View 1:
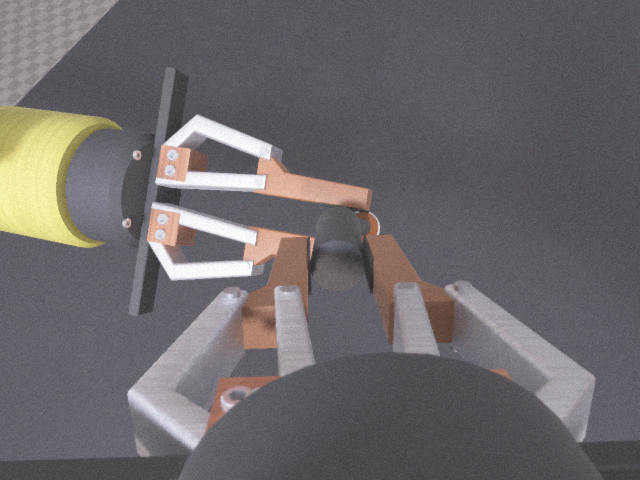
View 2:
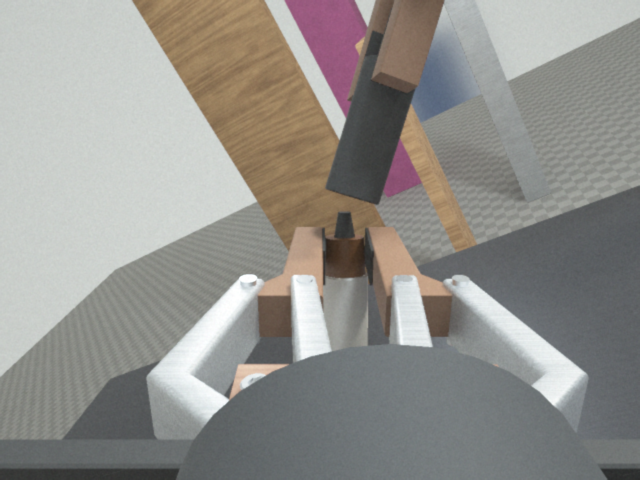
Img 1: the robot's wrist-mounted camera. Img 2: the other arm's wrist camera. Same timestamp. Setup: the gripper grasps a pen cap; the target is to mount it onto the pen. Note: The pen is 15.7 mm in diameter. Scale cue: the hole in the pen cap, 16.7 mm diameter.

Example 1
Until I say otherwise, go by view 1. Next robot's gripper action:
Swing the pen cap's back end 2 deg left and 19 deg up in the image, pivoting on its leading end. Move the pen cap 10 mm right. Then push it straight on.
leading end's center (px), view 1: (338, 227)
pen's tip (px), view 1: (362, 226)
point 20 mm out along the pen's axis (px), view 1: (361, 226)
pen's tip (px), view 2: (344, 212)
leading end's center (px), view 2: (351, 197)
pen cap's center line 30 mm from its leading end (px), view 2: (377, 112)
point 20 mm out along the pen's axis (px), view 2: (344, 156)
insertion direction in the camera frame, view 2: [0.02, 0.98, 0.18]
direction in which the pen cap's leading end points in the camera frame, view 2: [-0.29, 0.95, 0.08]
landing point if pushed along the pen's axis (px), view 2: (351, 215)
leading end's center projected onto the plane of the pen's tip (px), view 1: (339, 227)
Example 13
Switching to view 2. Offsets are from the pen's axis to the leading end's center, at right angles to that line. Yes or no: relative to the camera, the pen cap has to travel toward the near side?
No
